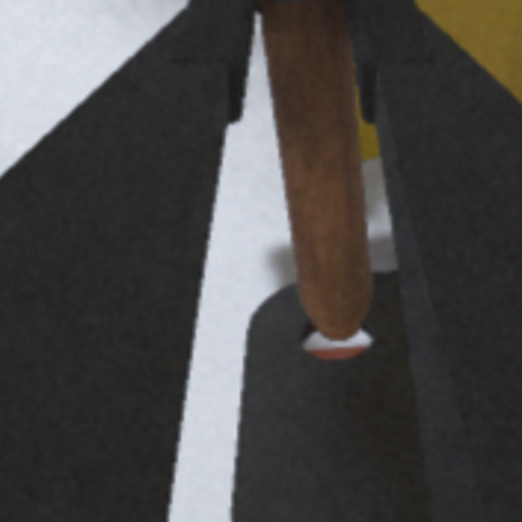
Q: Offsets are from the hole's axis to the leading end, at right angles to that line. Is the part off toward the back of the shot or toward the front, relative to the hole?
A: Toward the front
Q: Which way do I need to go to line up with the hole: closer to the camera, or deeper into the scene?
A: Deeper into the scene.
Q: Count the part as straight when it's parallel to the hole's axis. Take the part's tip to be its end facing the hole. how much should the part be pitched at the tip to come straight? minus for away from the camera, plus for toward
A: +14°
